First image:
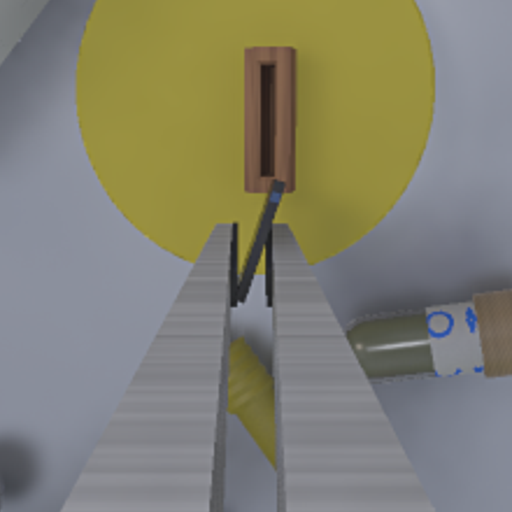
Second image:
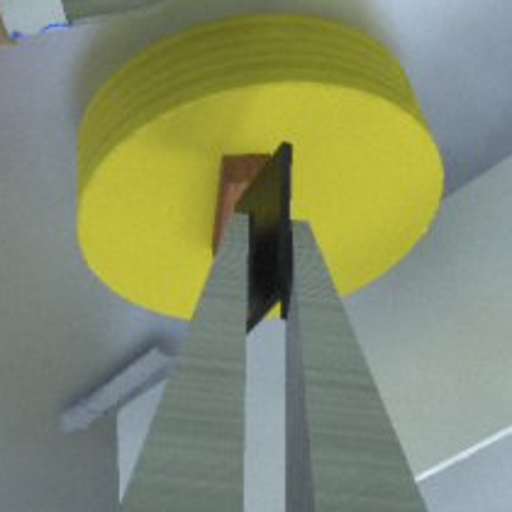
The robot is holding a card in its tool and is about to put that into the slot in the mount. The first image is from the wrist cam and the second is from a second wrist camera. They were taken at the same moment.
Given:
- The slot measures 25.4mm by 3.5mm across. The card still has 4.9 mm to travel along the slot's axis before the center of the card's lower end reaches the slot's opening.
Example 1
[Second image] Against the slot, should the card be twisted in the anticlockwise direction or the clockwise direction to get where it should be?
anticlockwise

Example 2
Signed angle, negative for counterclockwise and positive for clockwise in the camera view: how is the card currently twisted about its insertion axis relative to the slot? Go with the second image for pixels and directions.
18°

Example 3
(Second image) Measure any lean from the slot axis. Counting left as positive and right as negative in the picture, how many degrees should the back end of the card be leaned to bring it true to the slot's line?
-12°

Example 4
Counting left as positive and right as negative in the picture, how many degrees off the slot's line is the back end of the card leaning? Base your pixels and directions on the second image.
12°

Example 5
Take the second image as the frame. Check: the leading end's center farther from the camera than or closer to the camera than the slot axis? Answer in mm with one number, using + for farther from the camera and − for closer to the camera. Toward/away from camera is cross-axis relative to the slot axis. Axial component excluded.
-23.7

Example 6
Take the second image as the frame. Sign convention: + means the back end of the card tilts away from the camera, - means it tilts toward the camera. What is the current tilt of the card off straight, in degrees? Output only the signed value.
+2

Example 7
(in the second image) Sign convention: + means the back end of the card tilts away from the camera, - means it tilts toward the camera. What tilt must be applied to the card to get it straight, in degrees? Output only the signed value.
-2

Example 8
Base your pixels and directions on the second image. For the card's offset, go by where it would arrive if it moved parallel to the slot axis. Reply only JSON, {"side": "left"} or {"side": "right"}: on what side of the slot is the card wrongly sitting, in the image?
{"side": "right"}

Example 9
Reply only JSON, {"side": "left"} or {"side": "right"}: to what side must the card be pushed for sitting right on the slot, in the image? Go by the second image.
{"side": "left"}

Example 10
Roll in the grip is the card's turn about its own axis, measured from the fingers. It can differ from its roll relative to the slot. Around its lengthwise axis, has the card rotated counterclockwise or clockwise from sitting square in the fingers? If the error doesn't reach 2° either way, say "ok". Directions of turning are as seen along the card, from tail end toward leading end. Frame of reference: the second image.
Clockwise
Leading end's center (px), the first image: (259, 230)
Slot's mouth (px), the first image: (267, 121)
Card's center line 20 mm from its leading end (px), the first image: (259, 237)
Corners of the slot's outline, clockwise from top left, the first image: (259, 63), (275, 63), (274, 177), (259, 177)
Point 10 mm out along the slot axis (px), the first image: (258, 121)
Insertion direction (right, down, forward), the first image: [0.20, -0.16, 0.96]
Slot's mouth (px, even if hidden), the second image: (244, 229)
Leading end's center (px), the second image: (262, 174)
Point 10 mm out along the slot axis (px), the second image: (250, 268)
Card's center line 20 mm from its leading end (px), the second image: (256, 262)
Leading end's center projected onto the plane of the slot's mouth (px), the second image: (258, 156)
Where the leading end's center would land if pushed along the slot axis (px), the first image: (263, 228)

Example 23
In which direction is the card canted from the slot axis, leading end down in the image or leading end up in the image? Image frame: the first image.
Down

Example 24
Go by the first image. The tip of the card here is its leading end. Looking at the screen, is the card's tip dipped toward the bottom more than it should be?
Yes

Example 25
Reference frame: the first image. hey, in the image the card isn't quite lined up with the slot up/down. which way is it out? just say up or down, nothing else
down
